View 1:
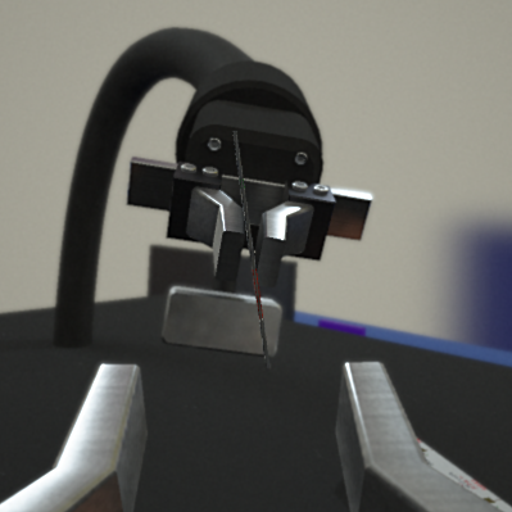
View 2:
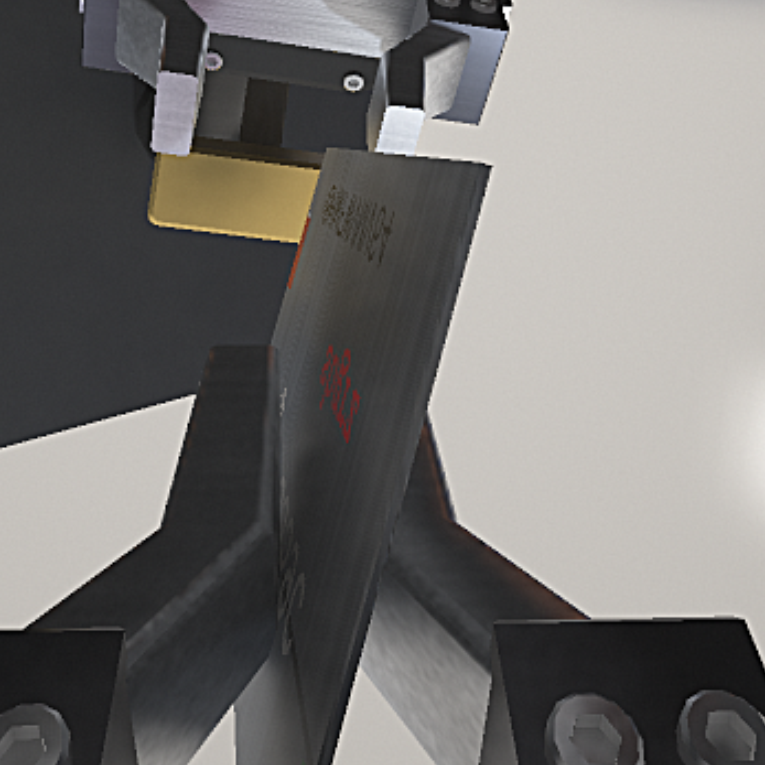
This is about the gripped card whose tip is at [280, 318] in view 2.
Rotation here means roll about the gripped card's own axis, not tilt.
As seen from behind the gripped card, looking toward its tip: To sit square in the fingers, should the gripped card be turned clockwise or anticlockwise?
anticlockwise
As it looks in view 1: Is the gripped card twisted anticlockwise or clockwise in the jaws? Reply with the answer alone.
anticlockwise
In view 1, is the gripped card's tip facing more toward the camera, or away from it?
toward
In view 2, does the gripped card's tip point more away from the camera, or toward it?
away
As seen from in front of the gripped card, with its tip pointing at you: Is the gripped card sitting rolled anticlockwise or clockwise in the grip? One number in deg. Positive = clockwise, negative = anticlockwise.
-16
